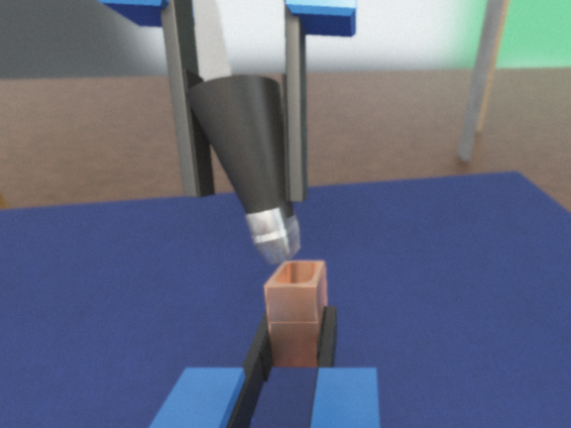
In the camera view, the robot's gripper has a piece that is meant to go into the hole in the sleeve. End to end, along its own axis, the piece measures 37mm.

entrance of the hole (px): (297, 271)
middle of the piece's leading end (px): (284, 255)
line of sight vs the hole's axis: 76°
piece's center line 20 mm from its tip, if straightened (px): (277, 172)
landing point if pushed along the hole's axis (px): (286, 280)
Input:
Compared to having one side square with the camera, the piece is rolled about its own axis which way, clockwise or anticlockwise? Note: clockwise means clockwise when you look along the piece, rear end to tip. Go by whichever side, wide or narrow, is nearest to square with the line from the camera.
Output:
clockwise
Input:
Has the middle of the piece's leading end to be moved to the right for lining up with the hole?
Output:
yes
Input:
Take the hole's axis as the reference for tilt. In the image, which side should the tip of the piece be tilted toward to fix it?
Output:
Left
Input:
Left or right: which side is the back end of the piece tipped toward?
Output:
Left
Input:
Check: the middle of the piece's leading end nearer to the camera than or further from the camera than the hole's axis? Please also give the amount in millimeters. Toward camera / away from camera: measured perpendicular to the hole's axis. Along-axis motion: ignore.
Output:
9.4 mm nearer
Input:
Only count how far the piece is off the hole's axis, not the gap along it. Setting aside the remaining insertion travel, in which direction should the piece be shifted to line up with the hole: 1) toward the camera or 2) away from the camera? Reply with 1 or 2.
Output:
2
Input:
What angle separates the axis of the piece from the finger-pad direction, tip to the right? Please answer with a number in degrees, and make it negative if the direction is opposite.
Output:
15
